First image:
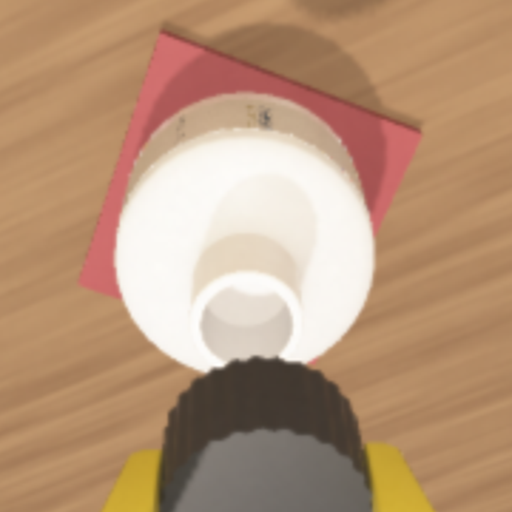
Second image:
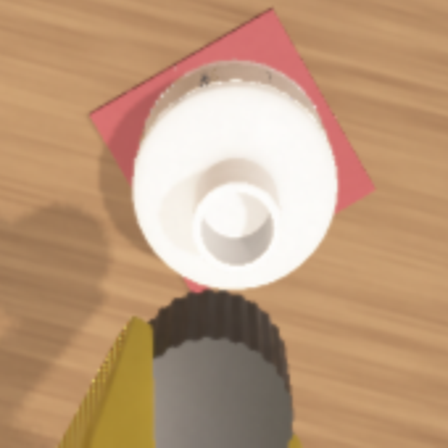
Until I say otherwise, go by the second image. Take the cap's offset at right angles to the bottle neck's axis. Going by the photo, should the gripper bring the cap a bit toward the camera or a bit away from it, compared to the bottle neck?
A bit toward the camera, 3.8 mm.
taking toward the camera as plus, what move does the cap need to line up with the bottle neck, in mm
+3.8 mm
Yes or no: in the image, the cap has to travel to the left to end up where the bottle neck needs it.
No
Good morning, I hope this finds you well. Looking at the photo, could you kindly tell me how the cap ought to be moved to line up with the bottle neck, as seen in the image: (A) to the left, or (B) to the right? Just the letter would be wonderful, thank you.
B
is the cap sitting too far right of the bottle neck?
no
